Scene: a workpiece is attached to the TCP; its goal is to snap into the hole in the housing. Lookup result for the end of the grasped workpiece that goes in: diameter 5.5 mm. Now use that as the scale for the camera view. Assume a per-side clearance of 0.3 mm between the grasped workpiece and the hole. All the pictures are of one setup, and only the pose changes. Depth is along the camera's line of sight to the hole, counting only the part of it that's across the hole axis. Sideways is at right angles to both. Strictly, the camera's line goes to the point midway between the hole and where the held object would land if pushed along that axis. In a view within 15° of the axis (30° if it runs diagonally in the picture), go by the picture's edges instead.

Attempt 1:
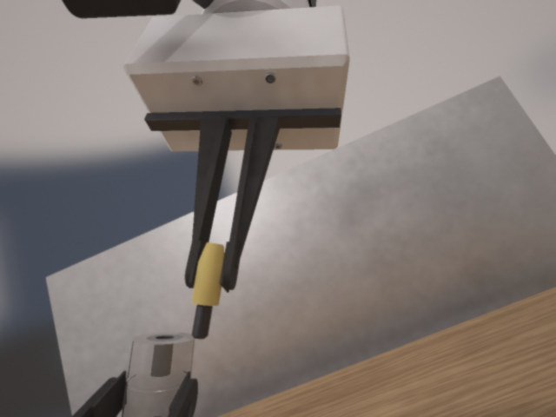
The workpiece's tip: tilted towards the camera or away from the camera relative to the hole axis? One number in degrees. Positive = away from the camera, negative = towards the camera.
1.8

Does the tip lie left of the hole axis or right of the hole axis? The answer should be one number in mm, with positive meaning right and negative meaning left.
11
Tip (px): (199, 337)

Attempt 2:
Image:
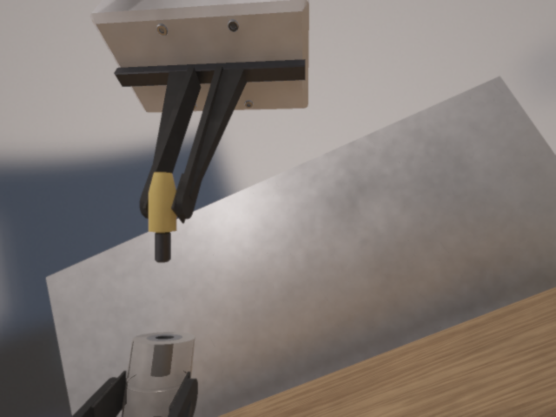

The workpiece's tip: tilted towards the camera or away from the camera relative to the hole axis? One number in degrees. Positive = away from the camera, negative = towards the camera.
12.9

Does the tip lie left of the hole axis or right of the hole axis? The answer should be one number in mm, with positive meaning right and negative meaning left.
-4
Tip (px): (162, 261)

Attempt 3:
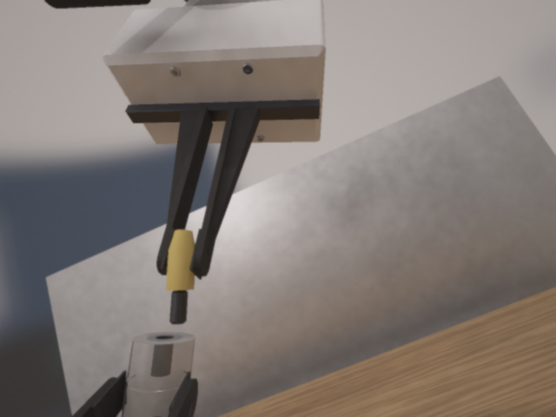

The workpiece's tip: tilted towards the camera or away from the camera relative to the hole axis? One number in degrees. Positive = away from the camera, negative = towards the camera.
-1.3

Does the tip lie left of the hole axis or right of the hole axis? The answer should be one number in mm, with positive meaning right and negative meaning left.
4
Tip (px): (177, 323)

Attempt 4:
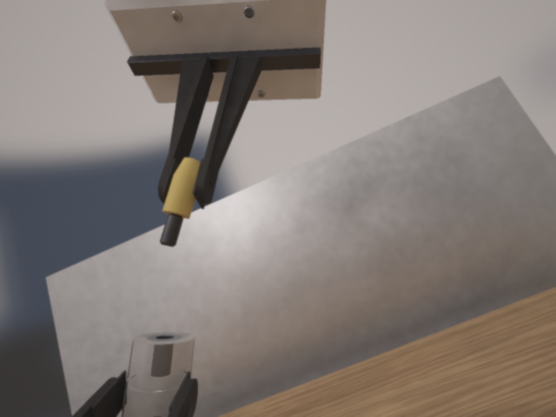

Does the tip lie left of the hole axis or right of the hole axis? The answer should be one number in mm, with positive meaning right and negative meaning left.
-3
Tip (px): (167, 245)

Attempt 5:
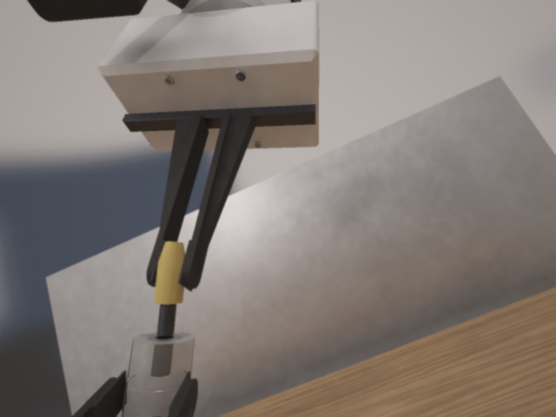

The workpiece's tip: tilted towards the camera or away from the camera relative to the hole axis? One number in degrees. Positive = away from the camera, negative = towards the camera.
1.7

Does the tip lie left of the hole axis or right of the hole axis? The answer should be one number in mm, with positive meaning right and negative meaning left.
0
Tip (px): (165, 336)

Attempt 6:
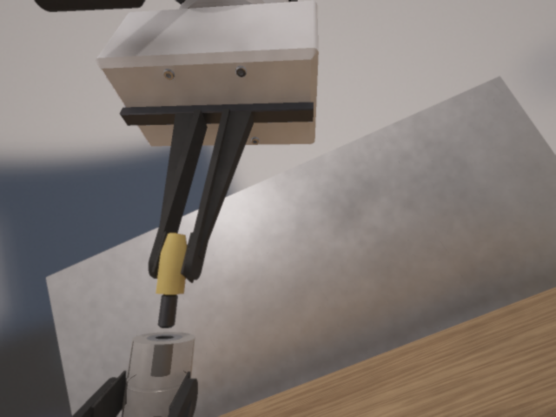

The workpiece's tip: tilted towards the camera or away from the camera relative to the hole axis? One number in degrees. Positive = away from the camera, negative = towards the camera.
0.0

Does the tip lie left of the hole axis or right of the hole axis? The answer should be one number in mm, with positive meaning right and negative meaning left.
0
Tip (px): (166, 327)

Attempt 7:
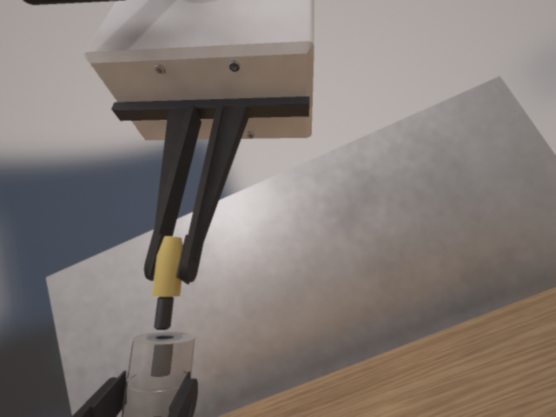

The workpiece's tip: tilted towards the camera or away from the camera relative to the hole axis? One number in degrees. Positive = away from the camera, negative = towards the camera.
0.0

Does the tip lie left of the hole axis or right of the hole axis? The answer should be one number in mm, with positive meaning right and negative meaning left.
-1
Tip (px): (162, 329)

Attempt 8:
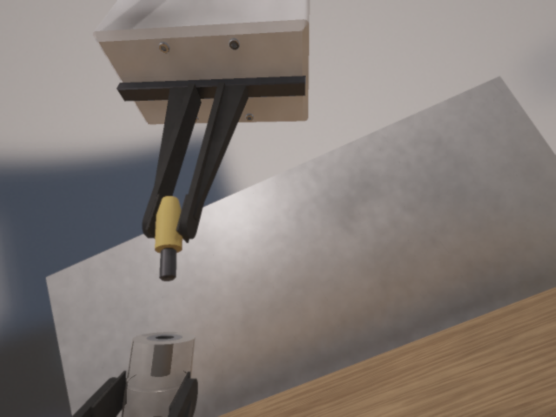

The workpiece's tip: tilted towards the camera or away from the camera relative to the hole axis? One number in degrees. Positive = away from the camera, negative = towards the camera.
-17.7

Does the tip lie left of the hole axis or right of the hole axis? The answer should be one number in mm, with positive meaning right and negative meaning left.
-1
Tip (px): (167, 279)
